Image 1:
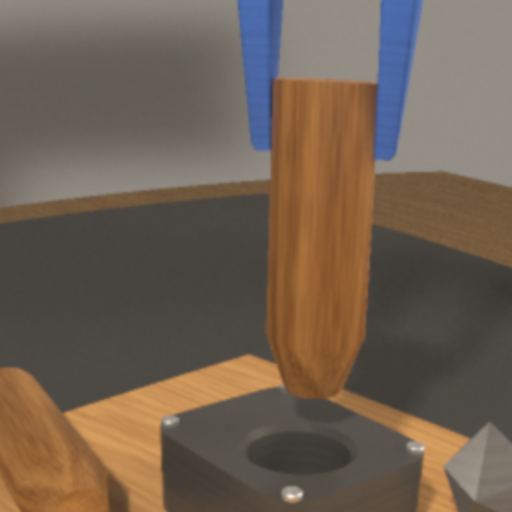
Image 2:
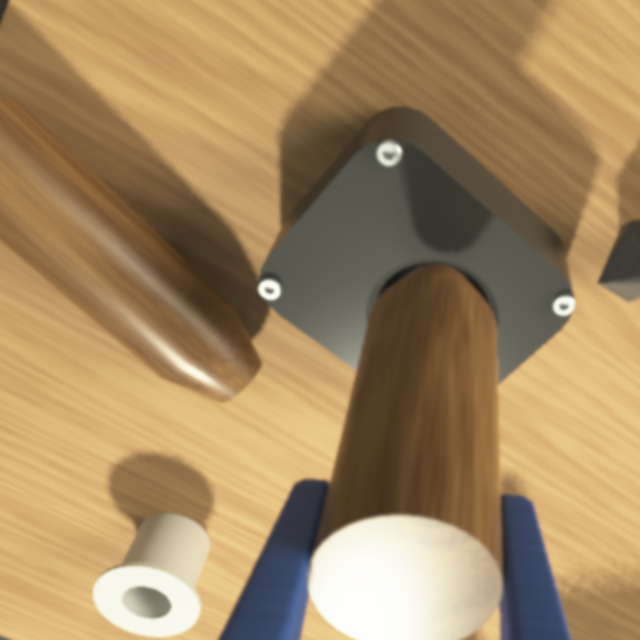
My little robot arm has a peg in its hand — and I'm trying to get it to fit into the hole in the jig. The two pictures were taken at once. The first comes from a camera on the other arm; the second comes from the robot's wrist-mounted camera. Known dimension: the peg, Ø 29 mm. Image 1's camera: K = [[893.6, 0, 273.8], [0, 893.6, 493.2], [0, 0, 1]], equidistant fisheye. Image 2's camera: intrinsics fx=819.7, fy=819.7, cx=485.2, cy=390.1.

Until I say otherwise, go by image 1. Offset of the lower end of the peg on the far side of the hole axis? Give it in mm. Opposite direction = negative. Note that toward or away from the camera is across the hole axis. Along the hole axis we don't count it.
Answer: 13.6
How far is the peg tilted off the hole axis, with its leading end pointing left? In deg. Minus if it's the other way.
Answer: 0
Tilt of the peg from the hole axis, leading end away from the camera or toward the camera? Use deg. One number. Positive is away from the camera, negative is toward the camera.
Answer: 0
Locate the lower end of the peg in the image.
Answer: [312, 388]
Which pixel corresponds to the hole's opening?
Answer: [298, 447]
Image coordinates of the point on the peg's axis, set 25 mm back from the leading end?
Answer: [316, 309]
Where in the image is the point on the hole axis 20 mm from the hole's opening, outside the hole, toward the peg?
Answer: [301, 384]
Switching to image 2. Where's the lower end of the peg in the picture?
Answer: [436, 296]
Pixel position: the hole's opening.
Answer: [432, 318]
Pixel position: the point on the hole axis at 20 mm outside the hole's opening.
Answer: [427, 359]
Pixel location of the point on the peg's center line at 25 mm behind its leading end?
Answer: [430, 351]
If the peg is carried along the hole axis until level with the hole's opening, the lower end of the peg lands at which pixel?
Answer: [438, 271]
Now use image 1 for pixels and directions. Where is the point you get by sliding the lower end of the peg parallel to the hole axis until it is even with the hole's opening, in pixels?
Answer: [310, 428]
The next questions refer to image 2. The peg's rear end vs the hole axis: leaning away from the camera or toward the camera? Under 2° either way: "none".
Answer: none
